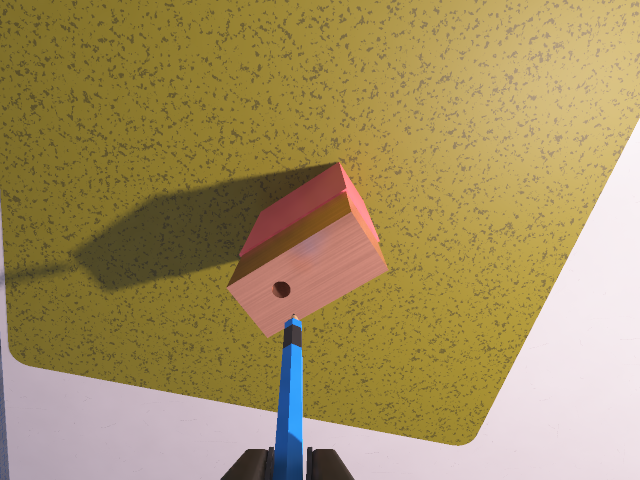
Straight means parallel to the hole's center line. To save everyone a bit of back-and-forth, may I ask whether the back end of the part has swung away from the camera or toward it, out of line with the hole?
Toward
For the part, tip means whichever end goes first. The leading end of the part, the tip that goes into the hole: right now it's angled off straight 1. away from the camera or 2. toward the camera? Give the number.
1
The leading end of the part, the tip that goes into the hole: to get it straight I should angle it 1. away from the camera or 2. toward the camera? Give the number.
2
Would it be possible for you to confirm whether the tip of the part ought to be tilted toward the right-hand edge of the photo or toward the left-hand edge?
It ought to be tilted toward the right-hand edge.
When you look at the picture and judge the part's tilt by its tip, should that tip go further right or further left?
The tip should go further right.
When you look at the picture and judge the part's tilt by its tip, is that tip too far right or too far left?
The tip is too far left.
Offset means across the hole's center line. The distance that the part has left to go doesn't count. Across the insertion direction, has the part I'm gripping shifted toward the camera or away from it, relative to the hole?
It has shifted toward the camera.
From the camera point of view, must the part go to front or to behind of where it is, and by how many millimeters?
To behind, 1.8 mm
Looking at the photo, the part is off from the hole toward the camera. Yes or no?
Yes
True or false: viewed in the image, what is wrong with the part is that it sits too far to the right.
True
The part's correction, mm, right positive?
-7.3 mm
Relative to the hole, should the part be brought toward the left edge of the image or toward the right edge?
It should be brought toward the left edge.
